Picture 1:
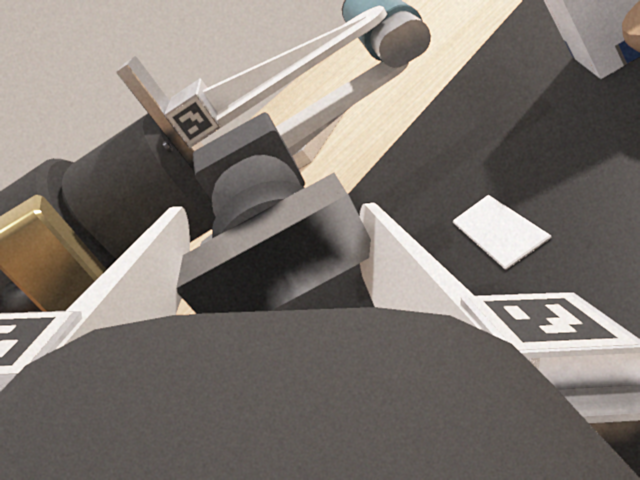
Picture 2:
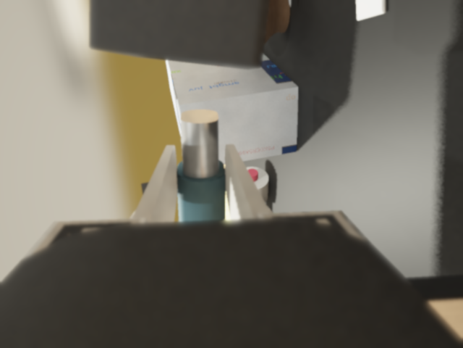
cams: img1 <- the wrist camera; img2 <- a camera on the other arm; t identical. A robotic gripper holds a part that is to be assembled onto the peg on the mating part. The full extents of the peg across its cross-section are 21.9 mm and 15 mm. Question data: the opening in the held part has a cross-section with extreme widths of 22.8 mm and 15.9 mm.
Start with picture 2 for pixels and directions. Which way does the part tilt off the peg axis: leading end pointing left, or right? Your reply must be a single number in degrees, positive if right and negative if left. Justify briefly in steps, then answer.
Leading end at [186, 61]
10 mm back along its center line: [190, 3]
If it were straight, that would be at [183, 1]
The difference has a component of 6.5 px right
At about 5.71 px/mm, that's 6.5 / 5.71 = 1.1 mm
Its back end leans asin(1.1 / 10) = 6° that way, so its leading end points left
Answer: -6
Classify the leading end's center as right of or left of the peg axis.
left
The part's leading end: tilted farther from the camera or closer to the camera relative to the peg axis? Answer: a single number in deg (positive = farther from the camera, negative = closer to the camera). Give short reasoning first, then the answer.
If it were straight, the part would be seen about 84° from end-on
It's seen about 91° from end-on
Its back end leans 91 - 84 = 7° farther from the camera, so its leading end points closer to the camera
Answer: -7
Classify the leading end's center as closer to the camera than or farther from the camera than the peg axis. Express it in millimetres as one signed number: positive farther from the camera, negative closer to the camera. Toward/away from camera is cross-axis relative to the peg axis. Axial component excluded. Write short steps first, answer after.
Picture 2: leading end at [186, 61], peg at [199, 115]
Picture 1: leading end at [245, 158], peg at [405, 44]
Let g be the gap along the axis, d the offset away from picture 2's camera, and s the offset to the right in picture 2
s ≈ -2.9 mm
In picture 2 it looks 10.0 mm out along the axis: 0.97 g + 0.25 d = 10.0
In picture 1 it looks 68.8 mm across the axis (down is positive): -0.94 d + 0.35 s = 68.8
Solving: g = 29.5 mm, d = -74.3 mm
Answer: -74.3
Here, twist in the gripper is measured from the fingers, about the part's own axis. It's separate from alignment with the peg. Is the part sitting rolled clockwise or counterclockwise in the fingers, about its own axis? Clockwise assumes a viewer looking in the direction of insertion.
counterclockwise
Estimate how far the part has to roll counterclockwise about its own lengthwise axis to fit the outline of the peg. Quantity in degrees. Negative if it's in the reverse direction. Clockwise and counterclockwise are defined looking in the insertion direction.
5
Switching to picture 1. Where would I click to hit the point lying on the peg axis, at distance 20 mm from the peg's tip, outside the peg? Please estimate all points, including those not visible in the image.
[416, 54]
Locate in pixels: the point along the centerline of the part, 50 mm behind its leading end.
[265, 224]
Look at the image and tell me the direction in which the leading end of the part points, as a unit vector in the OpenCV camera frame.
[-0.24, -0.53, 0.81]
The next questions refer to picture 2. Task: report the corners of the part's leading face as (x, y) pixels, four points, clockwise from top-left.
[84, 48], [262, 68], [249, 69], [137, 57]
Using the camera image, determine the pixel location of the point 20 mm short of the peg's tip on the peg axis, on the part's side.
[197, 64]
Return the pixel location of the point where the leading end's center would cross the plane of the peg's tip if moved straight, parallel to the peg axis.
[192, 202]
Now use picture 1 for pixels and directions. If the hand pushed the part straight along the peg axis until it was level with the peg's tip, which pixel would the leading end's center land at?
[249, 132]
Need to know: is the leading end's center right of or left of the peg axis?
left
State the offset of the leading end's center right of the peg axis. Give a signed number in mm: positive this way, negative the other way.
-73.1
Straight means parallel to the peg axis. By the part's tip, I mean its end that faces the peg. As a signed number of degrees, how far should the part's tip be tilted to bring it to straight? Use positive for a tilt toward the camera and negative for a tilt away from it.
-5°
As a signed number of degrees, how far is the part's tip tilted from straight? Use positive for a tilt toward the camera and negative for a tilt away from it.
+5°
